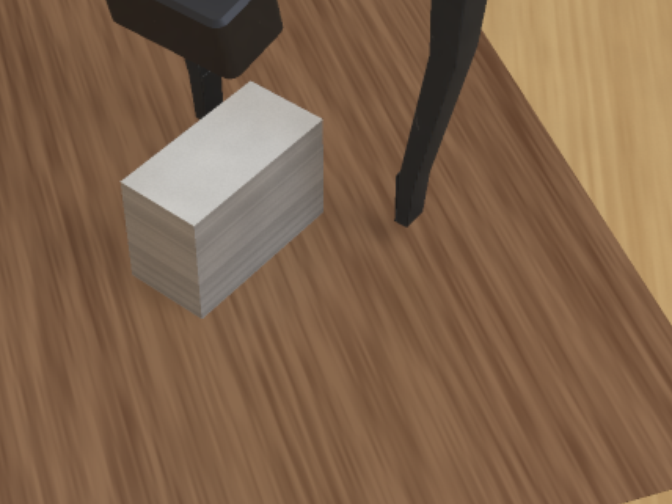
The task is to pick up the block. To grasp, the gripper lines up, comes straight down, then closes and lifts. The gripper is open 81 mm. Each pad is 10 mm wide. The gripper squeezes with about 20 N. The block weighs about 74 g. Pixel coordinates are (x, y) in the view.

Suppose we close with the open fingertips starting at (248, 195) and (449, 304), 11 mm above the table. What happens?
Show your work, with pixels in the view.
Way in: a finger hits the block at (234, 133).
Answer: A finger hits the block on the way in.
